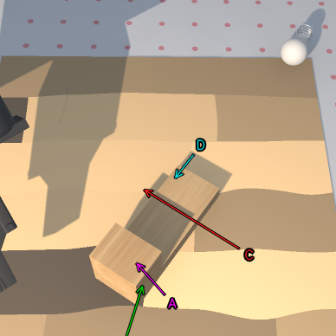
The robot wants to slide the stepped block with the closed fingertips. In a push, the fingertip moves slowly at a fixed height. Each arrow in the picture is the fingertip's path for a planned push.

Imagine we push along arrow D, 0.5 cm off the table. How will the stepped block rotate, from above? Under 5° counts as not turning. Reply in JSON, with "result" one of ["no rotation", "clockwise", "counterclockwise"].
{"result": "no rotation"}
